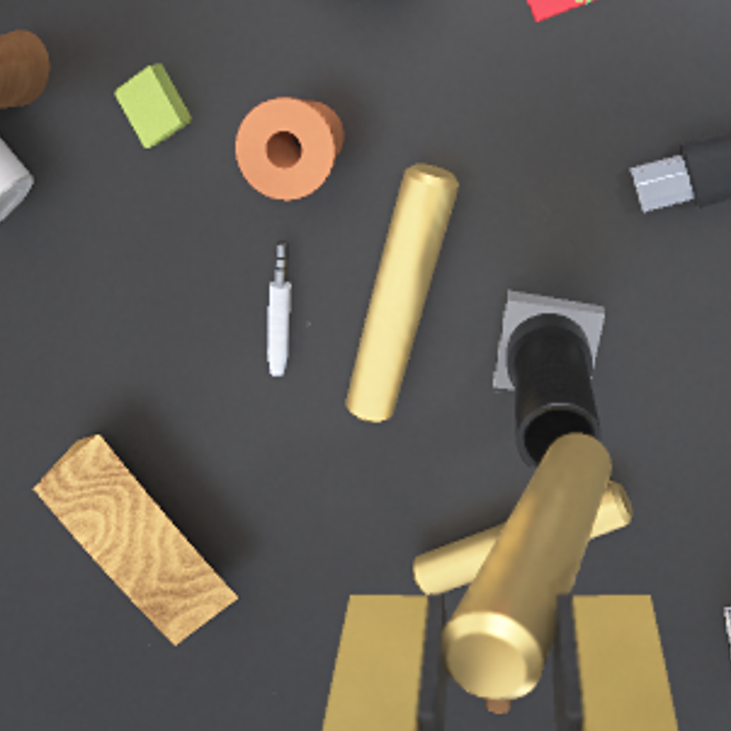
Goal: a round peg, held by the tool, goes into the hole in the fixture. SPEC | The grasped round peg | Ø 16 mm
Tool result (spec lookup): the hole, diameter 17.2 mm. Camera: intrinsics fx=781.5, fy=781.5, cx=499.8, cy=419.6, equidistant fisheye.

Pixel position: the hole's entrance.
[559, 441]
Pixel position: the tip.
[579, 462]
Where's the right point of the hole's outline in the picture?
[593, 436]
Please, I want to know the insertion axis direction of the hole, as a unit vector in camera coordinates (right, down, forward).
[0.00, -0.51, 0.86]
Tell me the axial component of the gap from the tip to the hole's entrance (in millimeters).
9.2 mm
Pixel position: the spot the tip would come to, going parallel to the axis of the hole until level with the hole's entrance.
[576, 441]
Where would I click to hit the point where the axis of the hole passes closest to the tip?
[561, 461]
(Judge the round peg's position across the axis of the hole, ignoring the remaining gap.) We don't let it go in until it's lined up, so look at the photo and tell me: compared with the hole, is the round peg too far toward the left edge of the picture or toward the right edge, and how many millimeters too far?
Toward the right edge, 4.2 mm
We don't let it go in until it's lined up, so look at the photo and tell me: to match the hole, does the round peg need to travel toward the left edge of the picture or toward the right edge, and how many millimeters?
Toward the left edge, 4.2 mm
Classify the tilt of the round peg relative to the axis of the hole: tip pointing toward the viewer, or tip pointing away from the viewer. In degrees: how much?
Away, 14°
